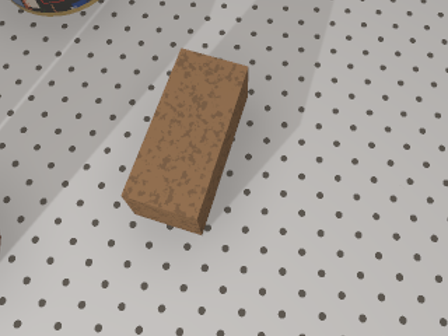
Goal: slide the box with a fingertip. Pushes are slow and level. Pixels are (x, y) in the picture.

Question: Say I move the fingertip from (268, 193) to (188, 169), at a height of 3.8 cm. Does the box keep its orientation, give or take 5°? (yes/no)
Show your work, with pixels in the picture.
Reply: In the picture, it goes mostly left.
The center of mass is at (191, 140). Projected to the push's height, it's at (189, 130).
The push's line passes below the center of mass.
Pushing left, below the center of mass, turns it clockwise.
Answer: no
